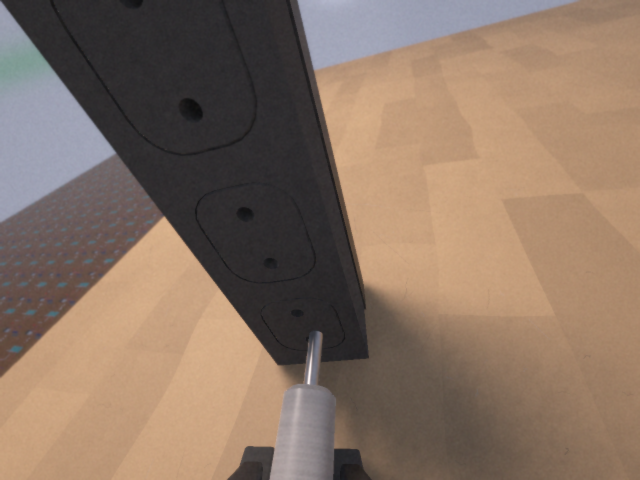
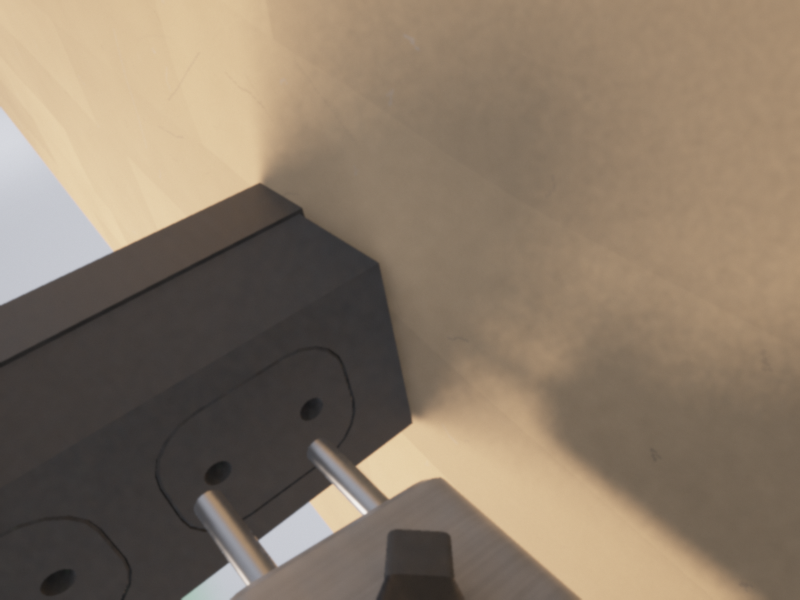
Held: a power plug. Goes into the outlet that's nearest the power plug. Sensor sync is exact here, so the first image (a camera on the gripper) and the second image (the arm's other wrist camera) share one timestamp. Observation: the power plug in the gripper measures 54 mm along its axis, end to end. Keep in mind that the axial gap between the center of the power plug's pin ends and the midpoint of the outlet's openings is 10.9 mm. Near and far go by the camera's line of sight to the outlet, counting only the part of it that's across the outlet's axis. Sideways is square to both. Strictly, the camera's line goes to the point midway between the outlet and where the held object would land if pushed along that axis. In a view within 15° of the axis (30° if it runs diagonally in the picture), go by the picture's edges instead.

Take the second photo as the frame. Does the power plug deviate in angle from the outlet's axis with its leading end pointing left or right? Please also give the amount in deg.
left, 1°
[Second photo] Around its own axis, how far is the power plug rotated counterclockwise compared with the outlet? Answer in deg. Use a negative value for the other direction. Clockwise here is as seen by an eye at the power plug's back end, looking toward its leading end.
-17
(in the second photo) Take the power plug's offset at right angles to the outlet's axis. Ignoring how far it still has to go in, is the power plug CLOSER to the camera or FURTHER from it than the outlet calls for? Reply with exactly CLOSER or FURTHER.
CLOSER
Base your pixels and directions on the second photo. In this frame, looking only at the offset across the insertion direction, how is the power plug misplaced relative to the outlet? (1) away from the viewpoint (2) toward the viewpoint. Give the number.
2
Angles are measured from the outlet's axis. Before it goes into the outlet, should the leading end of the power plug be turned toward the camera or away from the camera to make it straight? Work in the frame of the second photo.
away
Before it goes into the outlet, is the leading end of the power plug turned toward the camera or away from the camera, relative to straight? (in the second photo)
toward
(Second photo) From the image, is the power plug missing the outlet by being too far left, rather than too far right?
Yes
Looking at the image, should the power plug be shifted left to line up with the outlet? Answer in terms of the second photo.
No
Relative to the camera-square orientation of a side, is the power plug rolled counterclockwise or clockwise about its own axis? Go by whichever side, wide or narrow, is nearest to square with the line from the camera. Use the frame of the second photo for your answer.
clockwise
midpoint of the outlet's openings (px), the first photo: (304, 327)
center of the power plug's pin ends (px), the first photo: (315, 346)
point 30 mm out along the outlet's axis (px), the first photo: (296, 413)
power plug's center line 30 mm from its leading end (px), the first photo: (304, 453)
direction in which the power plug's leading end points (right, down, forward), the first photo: [0.08, -0.68, 0.73]
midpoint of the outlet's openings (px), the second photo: (266, 440)
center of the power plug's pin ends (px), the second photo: (265, 471)
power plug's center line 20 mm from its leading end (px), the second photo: (343, 563)
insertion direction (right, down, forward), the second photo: [-0.63, -0.41, 0.66]
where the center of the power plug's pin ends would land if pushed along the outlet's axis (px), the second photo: (233, 432)
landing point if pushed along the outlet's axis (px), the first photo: (316, 319)
